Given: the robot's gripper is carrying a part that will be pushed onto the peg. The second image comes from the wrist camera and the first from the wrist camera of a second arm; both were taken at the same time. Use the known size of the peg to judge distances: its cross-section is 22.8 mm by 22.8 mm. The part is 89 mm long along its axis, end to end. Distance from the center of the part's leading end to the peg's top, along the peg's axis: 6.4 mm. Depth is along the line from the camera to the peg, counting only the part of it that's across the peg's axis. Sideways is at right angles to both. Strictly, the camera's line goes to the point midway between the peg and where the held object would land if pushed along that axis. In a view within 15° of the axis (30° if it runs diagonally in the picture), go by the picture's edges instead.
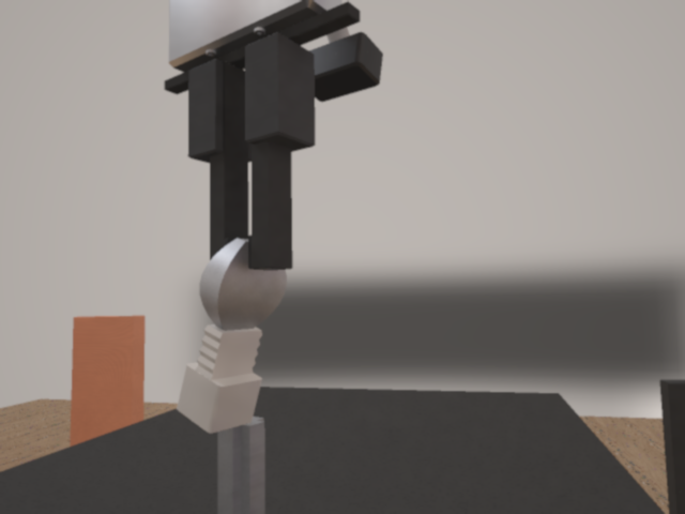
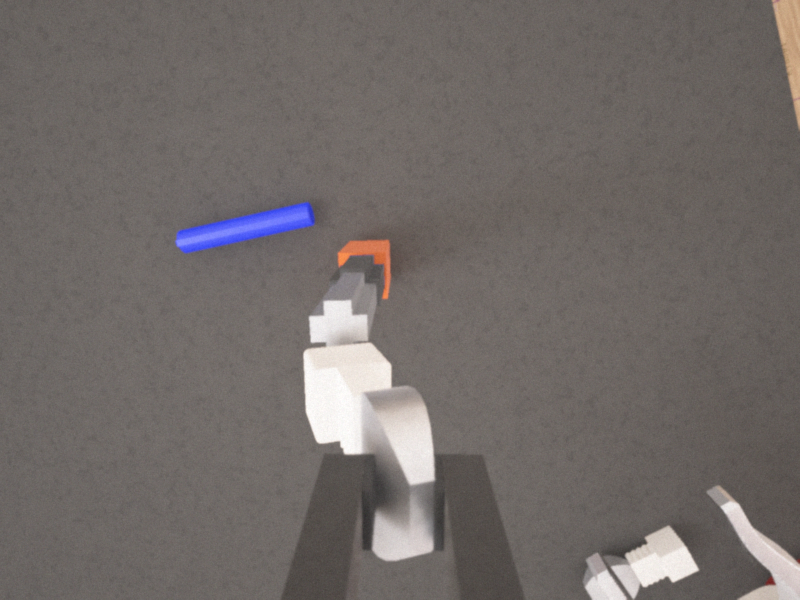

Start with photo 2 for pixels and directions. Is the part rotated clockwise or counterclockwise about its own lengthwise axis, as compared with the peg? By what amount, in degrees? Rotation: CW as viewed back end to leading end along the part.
Clockwise, 1.7 degrees
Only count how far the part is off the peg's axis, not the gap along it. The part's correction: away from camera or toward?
Toward the camera.
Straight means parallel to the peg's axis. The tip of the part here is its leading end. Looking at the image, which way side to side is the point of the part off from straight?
Left
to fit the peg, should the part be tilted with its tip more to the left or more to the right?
right
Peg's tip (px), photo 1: [241, 421]
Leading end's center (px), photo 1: [214, 415]
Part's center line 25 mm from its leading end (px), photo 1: [225, 368]
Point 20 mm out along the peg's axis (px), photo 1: [241, 382]
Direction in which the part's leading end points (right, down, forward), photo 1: [-0.25, 0.96, 0.11]
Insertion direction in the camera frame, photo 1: [0.02, 1.00, -0.09]
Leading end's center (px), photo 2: [340, 378]
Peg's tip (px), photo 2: [338, 328]
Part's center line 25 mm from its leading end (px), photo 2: [355, 404]
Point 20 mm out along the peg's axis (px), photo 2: [331, 344]
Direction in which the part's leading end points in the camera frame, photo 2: [-0.32, -0.21, 0.92]
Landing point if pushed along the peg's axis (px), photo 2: [342, 372]
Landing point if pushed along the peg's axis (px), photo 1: [214, 428]
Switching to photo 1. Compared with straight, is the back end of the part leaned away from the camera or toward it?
Toward the camera
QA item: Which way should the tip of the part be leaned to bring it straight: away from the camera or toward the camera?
The tip should be leaned 14.7° toward the camera.
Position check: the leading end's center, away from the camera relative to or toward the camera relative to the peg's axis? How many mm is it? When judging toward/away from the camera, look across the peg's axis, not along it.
Toward, 13 mm
